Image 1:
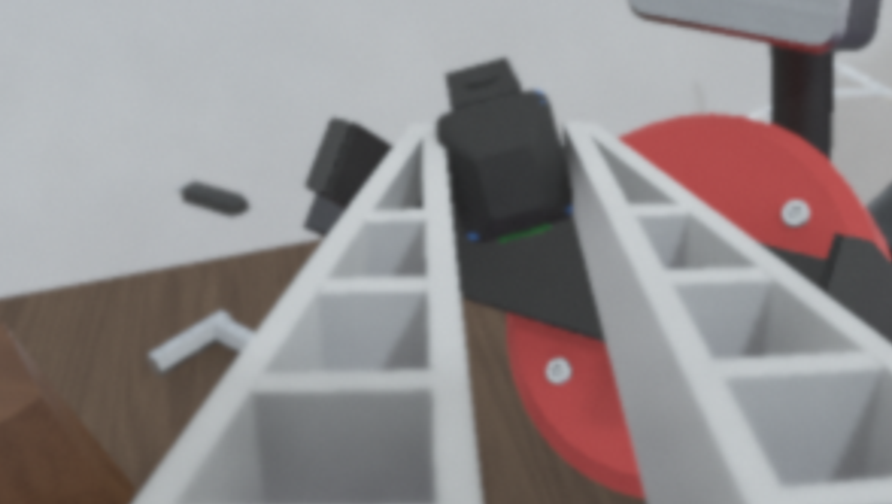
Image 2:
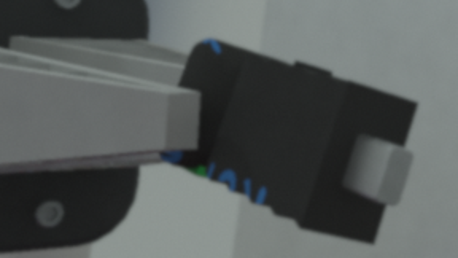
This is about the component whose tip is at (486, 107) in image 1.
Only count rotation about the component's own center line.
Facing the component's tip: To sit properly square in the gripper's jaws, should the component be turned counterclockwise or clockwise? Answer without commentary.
Counterclockwise
